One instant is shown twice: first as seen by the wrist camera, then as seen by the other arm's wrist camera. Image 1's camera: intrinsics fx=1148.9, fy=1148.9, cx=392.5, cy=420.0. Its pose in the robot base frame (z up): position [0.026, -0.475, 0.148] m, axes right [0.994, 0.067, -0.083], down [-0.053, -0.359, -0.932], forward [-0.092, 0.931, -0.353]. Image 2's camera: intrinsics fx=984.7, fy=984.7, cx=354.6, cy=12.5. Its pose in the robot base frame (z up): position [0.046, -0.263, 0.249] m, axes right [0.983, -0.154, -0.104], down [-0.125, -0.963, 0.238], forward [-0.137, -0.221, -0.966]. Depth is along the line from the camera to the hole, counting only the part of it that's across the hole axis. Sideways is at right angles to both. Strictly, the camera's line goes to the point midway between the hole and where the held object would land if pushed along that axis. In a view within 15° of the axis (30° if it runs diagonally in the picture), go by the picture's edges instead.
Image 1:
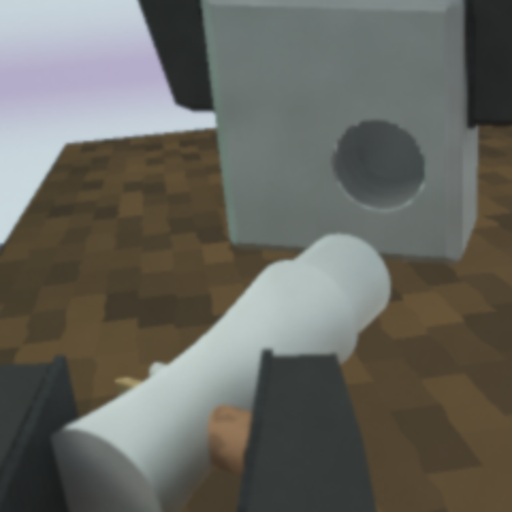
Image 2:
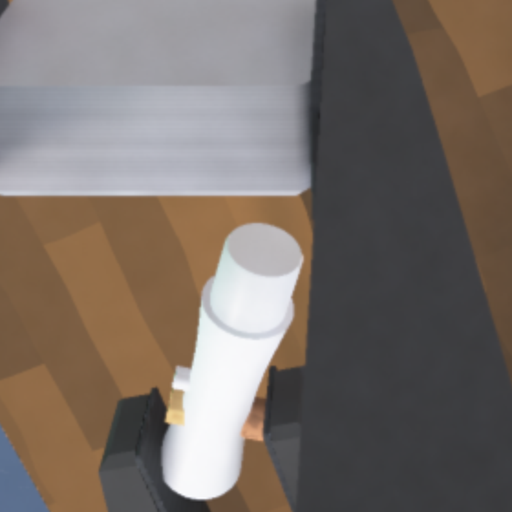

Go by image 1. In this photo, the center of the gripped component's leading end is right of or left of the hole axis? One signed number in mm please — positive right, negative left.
4.2
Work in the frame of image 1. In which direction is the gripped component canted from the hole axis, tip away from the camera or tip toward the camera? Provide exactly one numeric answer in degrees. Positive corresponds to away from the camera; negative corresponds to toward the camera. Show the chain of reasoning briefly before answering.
If it were straight, the gripped component would be seen about 31° from end-on
It's seen about 41° from end-on
Its tail end leans 41 - 31 = 10° away from the camera, so its tip points toward the camera
=> -10
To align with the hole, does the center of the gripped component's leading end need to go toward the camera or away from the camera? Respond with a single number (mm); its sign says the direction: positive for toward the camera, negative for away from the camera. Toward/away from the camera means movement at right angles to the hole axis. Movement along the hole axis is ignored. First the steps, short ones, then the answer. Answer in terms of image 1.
Image 1: tip at [351, 275], hole at [378, 166]
Image 2: tip at [264, 249], hole at [231, 92]
Let g be the gap along the axis, d the offset away from image 1's camera, and s the offset to the right in image 1
s ≈ 4.2 mm
In image 1 it looks 13.7 mm out along the axis: 0.44 g + 0.9 d - 0.02 s = 13.7
In image 2 it looks 24.3 mm out along the axis: 0.86 g - 0.48 d - 0.19 s = 24.3
Solving: g = 29.6 mm, d = 0.8 mm
=> 0.8
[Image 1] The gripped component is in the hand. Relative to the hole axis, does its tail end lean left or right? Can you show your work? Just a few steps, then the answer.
Tip at [351, 275]
30 mm back along its center line: [217, 391]
If it were straight, that would be at [283, 399]
The difference has a component of 61.6 px left
At about 9.07 px/mm, that's 61.6 / 9.07 = 6.8 mm
Its tail end leans asin(6.8 / 30) = 13° that way, so its tip points right
=> left
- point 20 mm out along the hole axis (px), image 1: [345, 222]
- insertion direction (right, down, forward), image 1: [0.22, -0.56, 0.80]
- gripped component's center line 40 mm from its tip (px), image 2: [210, 423]
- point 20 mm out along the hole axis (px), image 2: [238, 210]
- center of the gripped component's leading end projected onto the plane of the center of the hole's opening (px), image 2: [256, 81]
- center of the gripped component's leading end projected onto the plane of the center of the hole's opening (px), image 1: [399, 186]
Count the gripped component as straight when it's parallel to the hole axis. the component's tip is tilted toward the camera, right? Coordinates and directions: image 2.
yes
